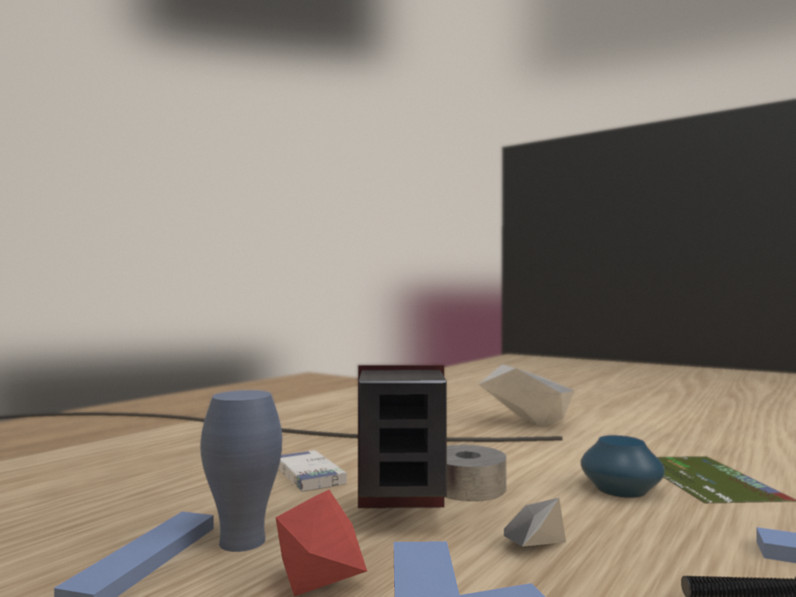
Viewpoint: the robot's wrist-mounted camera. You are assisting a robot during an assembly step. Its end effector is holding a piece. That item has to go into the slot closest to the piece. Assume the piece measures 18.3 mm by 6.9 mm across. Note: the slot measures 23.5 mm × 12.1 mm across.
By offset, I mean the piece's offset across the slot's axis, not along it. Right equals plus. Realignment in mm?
-3.5 mm

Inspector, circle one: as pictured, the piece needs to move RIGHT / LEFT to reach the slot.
Left

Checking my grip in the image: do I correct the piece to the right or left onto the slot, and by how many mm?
Left, 3.5 mm

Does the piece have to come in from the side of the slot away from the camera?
Yes

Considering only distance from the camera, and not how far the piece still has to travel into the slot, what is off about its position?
It is too far from the camera

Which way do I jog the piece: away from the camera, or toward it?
toward
